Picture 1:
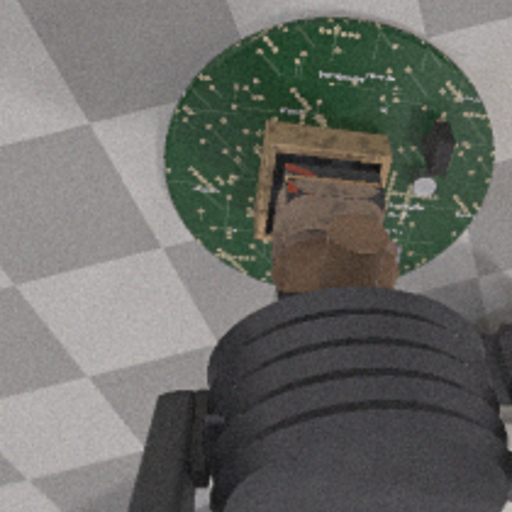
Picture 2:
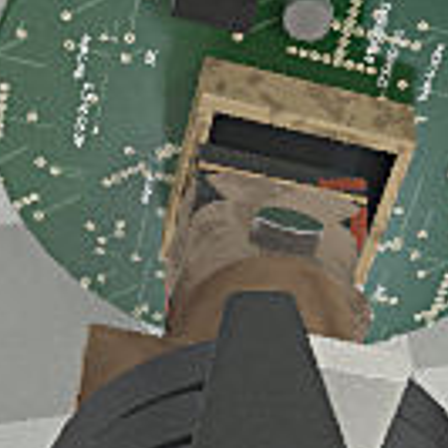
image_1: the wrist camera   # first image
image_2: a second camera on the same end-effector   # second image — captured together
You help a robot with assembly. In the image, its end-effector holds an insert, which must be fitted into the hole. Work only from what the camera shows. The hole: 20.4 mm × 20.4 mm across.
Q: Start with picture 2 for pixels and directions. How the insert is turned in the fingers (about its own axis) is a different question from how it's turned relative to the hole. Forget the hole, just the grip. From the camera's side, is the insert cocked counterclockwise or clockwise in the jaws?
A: clockwise
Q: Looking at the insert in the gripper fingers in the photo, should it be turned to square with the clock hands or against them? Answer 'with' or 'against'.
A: against
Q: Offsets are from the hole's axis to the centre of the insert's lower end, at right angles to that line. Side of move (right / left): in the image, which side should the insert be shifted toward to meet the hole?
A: Right
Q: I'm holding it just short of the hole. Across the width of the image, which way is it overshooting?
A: To the left.
